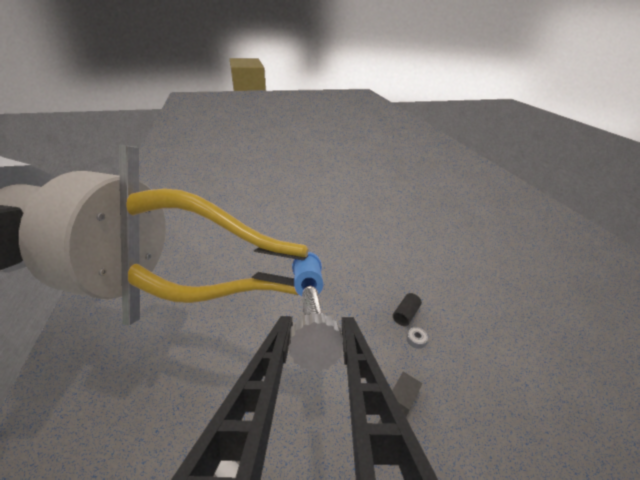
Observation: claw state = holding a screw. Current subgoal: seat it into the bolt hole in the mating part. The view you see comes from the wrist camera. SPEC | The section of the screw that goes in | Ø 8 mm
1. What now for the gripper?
It's lined up and straight, so guide it straight in.
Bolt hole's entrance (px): (309, 284)
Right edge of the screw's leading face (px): (318, 292)
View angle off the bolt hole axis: 21.6°
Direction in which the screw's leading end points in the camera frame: [-0.08, -0.23, 0.97]
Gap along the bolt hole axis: 11.9 mm
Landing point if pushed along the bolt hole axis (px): (309, 284)
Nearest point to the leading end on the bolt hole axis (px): (310, 293)
